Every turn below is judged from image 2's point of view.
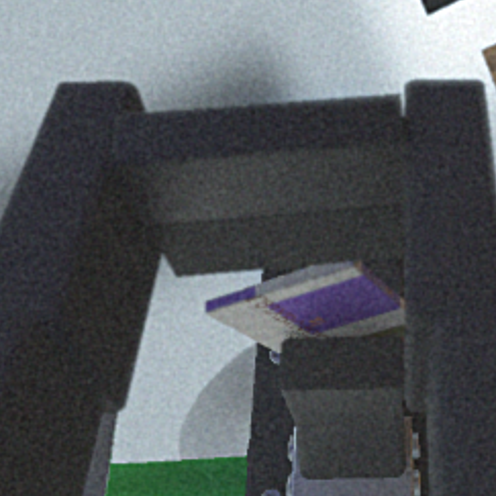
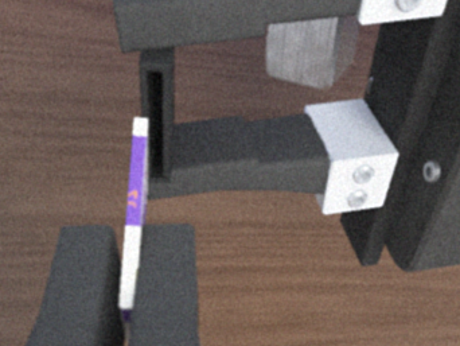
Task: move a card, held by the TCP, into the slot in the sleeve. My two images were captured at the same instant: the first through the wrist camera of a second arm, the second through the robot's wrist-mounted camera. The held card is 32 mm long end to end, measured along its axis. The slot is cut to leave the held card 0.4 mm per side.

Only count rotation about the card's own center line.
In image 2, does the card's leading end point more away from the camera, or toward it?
Away

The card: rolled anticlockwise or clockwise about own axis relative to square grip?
Clockwise

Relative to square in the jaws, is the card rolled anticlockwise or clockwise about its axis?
Clockwise
